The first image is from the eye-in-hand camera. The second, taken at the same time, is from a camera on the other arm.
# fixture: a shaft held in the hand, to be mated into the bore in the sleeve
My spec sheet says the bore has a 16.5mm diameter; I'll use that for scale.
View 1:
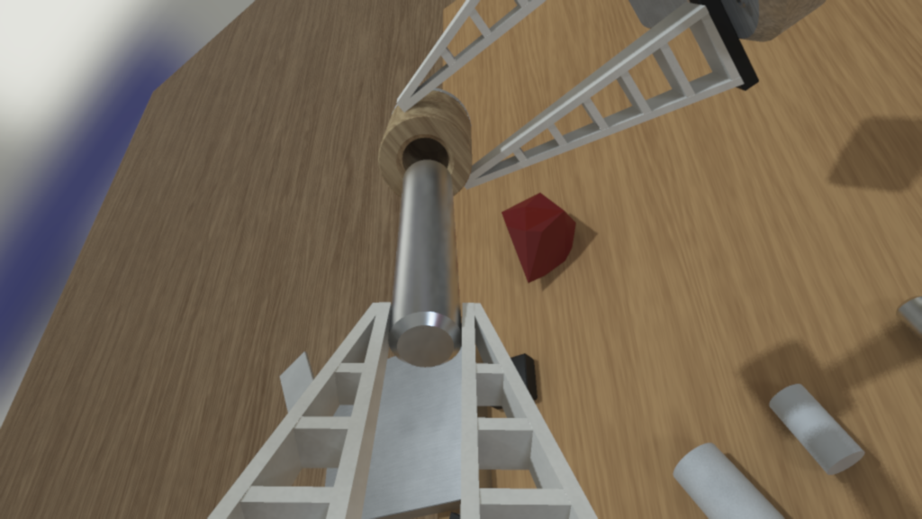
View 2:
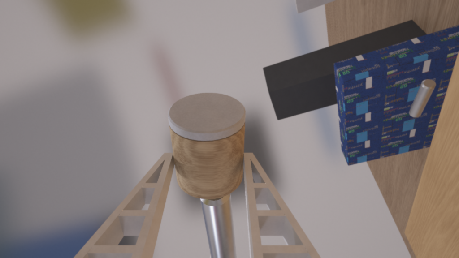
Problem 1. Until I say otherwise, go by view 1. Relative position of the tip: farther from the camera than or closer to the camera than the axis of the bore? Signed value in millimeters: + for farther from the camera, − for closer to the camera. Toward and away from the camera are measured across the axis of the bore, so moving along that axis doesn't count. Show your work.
View 1: tip at (427, 180), bore at (425, 162)
View 2: tip at (214, 191), bore at (209, 174)
Let g be the gap along the axis, d the offset away from view 1's camera, and s the offset to the right in view 1
s ≈ 1.7 mm
In view 1 it looks 5.6 mm out along the axis: 0.37 g + 0.93 d - 0.01 s = 5.6
In view 2 it looks 9.0 mm out along the axis: 0.72 g - 0.46 d + 0.51 s = 9.0
Solving: g = 12.1 mm, d = 1.2 mm
Final answer: +1.2
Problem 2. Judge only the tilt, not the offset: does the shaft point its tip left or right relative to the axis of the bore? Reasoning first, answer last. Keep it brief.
Tip at (427, 180)
50 mm back along its center line: (426, 265)
If it were straight, that would be at (416, 256)
The difference has a component of 11.1 px right
At about 3.88 px/mm, that's 11.1 / 3.88 = 2.9 mm
Its tail end leans asin(2.9 / 50) = 3° that way, so its tip points left
Final answer: Left
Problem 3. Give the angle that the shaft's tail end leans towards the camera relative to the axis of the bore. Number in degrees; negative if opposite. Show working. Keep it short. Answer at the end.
If it were straight, the shaft would be seen about 23° from end-on
It's seen about 26° from end-on
Its tail end leans 26 - 23 = 3° farther from the camera, so its tip points closer to the camera
Final answer: -3
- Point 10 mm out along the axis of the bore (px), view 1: (423, 173)
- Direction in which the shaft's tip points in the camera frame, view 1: [-0.04, -0.56, 0.83]
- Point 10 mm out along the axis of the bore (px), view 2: (210, 188)
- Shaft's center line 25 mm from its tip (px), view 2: (219, 222)
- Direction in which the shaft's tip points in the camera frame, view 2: [-0.07, -0.82, -0.57]
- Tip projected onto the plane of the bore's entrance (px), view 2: (214, 174)
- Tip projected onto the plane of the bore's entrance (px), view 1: (429, 166)
